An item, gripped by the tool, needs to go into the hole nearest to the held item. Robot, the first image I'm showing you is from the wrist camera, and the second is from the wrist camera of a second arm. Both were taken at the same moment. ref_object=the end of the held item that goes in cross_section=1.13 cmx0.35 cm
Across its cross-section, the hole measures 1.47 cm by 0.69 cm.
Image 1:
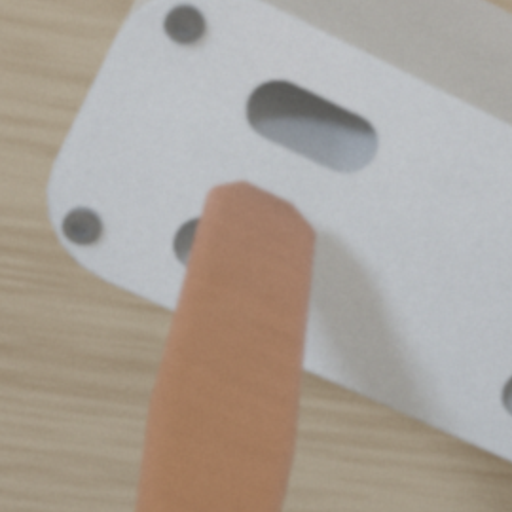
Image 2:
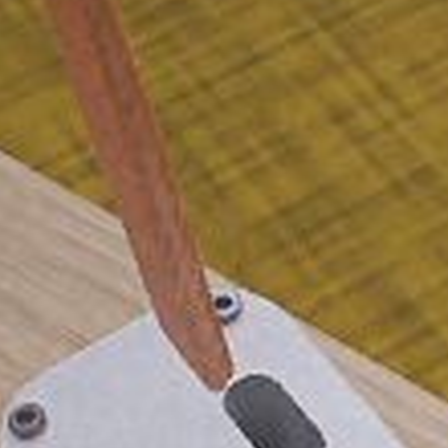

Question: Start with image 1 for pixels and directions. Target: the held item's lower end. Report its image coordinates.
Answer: [264, 200]
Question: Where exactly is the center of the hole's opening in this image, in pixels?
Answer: [312, 126]
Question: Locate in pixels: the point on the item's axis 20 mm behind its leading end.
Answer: [245, 302]
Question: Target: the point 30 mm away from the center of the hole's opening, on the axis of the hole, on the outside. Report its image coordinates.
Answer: [300, 260]
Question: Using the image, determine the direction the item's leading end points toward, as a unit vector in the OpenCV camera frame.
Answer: [-0.02, -0.38, 0.93]
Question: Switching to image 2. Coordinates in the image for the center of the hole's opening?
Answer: [273, 422]
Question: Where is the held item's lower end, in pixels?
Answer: [204, 369]
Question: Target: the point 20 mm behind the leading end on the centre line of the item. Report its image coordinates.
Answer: [160, 238]
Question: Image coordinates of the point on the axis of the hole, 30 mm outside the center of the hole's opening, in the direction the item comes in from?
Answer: [223, 235]
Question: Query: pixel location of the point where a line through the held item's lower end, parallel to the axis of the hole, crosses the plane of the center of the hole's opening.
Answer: [224, 431]
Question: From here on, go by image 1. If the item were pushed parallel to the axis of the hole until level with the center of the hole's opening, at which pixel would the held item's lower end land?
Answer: [270, 155]
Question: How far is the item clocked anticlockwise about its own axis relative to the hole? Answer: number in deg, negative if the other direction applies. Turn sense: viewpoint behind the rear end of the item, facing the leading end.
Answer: 0
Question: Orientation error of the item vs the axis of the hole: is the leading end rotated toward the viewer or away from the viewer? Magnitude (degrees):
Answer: toward, 1°
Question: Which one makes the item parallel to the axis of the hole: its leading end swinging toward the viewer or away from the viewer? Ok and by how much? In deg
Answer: away, 1°
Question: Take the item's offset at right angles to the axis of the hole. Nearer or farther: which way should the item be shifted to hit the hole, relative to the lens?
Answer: Nearer
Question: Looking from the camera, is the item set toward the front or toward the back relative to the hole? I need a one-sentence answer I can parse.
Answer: It is set toward the back.
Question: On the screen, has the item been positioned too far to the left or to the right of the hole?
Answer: It has been positioned too far to the left.
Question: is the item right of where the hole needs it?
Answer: no
